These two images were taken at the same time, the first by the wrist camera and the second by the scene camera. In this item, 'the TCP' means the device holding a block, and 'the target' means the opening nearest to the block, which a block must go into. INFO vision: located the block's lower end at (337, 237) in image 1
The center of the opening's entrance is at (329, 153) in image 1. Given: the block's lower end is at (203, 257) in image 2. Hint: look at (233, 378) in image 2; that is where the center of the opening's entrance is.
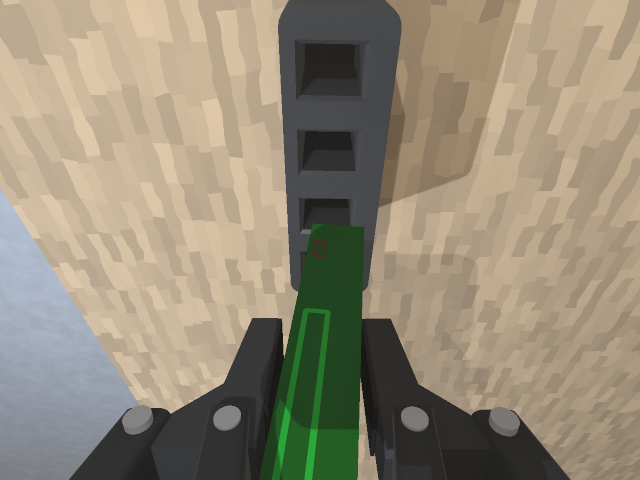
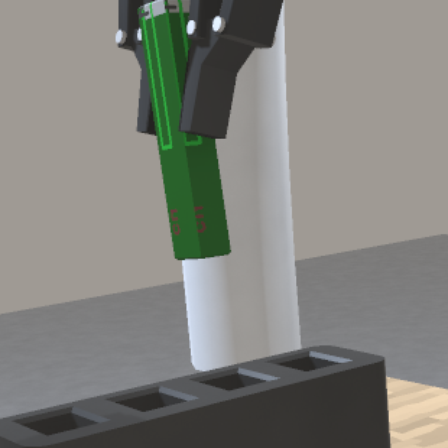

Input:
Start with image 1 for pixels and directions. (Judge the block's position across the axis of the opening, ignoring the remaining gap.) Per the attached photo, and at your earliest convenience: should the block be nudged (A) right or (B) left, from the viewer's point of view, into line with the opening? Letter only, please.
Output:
B
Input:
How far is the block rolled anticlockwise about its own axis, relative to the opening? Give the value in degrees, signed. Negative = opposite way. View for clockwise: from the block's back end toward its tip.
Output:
0.7
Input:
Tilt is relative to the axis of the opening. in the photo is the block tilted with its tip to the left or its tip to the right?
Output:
right
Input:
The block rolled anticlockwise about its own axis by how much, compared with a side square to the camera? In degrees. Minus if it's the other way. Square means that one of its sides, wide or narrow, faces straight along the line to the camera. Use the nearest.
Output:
3.4
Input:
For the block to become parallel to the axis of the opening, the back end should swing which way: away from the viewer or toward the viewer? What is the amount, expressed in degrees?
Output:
0.7° away
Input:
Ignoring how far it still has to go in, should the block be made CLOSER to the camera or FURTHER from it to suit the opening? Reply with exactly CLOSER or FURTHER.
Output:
CLOSER
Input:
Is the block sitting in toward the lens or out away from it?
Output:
out
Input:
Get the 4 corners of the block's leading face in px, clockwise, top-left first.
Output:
(315, 224), (362, 227), (359, 250), (315, 247)
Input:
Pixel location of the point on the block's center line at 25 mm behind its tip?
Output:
(331, 291)
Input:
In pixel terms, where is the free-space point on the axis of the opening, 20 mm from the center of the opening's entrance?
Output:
(330, 177)
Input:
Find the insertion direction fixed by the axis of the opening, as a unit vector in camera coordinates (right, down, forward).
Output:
[0.00, -0.62, 0.78]
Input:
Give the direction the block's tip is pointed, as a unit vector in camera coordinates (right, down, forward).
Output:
[0.10, -0.61, 0.78]
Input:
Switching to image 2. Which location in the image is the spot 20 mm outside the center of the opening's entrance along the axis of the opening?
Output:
(228, 322)
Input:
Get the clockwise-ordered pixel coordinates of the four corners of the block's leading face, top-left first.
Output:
(178, 260), (203, 256), (228, 254), (202, 258)
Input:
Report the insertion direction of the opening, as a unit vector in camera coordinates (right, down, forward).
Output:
[0.05, 0.97, 0.22]
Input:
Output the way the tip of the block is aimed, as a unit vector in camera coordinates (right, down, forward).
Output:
[0.12, 0.98, 0.14]
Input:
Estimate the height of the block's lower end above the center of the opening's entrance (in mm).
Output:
44.4
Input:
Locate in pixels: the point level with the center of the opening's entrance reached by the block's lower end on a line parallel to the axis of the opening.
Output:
(215, 385)
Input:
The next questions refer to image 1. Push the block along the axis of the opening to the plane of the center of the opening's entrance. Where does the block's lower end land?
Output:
(334, 173)
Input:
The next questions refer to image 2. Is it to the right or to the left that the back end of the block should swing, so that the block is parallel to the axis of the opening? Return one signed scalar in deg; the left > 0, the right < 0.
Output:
-2.7
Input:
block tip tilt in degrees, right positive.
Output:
2.7
